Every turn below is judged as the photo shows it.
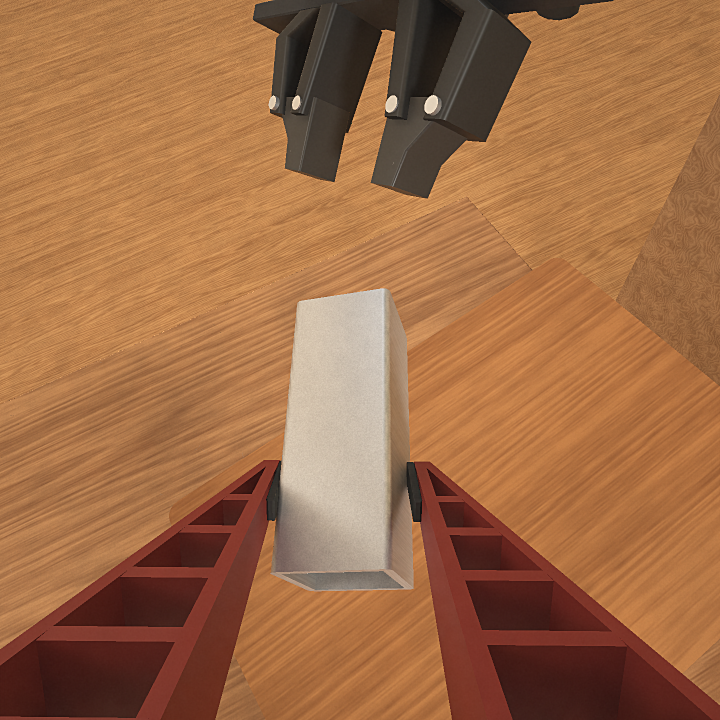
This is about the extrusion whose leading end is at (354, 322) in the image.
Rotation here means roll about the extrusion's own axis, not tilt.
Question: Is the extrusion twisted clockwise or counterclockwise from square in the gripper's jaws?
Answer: counterclockwise
